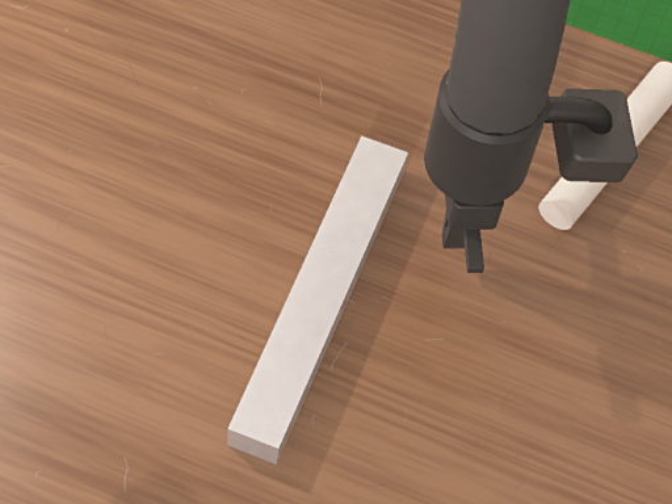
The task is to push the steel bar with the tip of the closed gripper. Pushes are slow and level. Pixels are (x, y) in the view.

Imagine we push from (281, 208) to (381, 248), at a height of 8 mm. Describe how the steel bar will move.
It slides, and turns clockwise by about 25° (seen from above).
